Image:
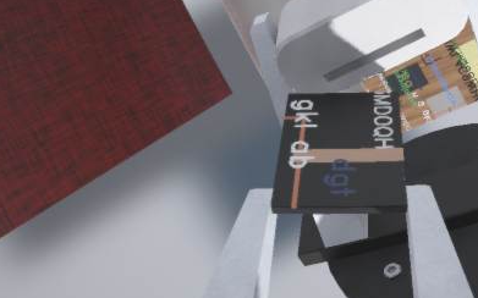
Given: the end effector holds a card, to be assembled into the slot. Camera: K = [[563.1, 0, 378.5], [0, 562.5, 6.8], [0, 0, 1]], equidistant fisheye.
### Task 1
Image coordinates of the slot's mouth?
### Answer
(373, 56)
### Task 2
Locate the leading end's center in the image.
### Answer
(343, 95)
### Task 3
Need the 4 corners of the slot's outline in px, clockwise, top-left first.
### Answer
(322, 75), (421, 27), (426, 36), (328, 82)
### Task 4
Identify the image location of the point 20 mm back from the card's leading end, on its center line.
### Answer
(340, 162)
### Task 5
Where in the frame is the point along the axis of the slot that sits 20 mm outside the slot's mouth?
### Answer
(380, 115)
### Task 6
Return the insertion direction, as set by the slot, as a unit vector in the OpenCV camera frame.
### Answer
[-0.07, -0.49, 0.87]
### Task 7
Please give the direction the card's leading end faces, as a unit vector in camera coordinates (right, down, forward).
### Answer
[-0.02, -0.51, 0.86]
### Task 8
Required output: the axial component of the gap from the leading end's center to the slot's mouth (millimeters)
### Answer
4.3
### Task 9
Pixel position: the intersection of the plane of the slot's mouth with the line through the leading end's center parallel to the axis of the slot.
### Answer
(343, 84)
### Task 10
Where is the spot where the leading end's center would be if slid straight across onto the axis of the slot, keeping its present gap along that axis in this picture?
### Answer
(374, 67)
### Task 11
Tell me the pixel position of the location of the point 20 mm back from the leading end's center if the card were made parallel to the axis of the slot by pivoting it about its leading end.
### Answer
(345, 160)
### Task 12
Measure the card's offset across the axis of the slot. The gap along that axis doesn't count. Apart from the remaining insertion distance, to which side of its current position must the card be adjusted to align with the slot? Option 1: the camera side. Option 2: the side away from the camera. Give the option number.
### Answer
1
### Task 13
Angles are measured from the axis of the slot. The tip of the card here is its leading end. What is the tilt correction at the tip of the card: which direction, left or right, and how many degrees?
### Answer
Left, 3°
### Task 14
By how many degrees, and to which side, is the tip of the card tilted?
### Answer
3° to the right
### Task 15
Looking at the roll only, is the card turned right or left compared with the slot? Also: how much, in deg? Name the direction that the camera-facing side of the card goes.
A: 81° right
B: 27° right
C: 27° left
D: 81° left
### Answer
B
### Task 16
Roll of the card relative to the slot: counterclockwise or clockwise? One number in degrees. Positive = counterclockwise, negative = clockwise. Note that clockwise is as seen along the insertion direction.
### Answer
-27
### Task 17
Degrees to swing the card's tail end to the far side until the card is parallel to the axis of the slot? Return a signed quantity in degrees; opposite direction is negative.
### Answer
-1
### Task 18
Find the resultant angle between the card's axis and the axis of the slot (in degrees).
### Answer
3
